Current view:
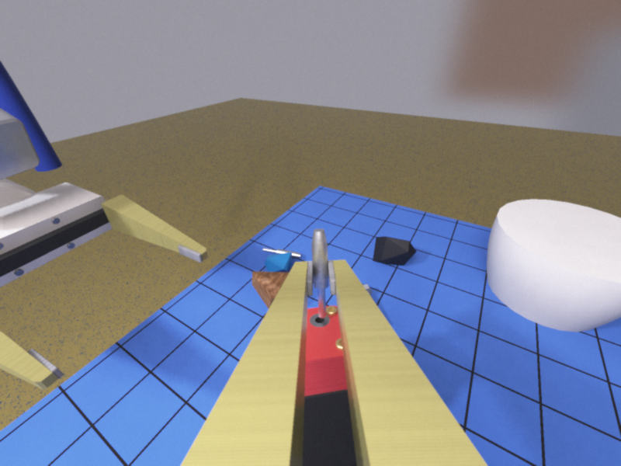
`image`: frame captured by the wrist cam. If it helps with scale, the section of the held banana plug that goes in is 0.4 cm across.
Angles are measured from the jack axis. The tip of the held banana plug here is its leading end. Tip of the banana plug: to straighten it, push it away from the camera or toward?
Away

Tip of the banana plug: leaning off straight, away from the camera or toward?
Toward

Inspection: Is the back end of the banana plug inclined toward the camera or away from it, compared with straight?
The back end is inclined 5° away from the camera.

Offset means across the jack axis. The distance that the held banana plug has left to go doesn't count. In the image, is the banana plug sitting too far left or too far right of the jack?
Right
